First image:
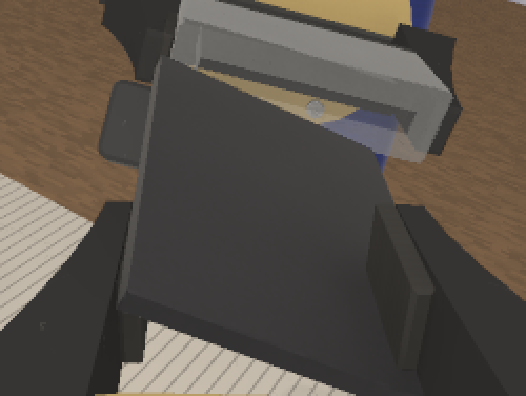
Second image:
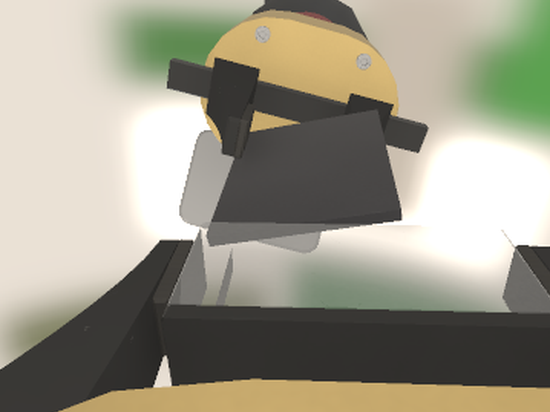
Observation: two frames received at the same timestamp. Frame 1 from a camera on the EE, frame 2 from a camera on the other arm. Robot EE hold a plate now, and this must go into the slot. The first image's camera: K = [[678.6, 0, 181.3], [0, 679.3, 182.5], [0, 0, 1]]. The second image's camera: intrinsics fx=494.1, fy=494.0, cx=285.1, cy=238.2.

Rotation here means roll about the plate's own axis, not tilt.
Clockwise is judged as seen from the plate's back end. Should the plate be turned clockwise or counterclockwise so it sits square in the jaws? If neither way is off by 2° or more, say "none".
Counterclockwise
